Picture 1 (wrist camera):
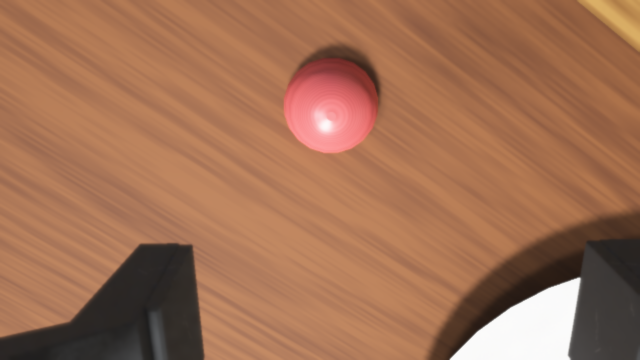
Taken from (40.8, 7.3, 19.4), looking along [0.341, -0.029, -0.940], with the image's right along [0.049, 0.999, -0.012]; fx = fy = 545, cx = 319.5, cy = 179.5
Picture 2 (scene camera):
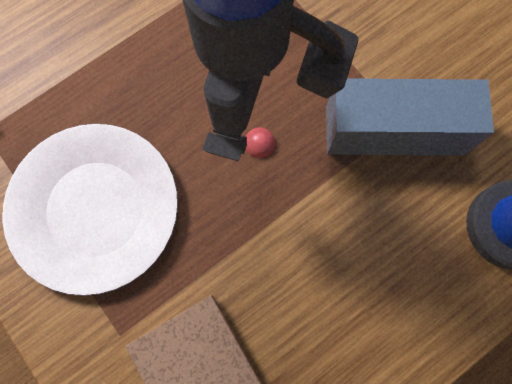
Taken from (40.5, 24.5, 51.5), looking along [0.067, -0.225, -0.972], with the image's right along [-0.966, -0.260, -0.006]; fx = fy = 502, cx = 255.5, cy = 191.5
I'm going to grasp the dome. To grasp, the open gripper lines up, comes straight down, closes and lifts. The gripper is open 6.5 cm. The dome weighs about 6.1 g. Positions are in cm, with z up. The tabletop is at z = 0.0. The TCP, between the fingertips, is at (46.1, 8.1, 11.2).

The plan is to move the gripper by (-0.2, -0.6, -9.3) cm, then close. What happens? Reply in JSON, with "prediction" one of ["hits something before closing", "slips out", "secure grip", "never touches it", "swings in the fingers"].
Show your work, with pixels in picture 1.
Open fingertips: (241, 144) and (437, 142)
Their height above the table: 1.9 cm
Way in: clear.
Between the pads: nothing. They close 0.2 cm short of it.
Answer: {"prediction": "never touches it"}

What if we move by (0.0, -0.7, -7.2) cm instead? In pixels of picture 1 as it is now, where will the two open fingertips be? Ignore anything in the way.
(230, 170) and (449, 167)

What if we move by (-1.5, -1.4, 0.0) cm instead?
(102, 227) and (496, 223)

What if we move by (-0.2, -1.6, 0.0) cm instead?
(106, 296) and (482, 294)
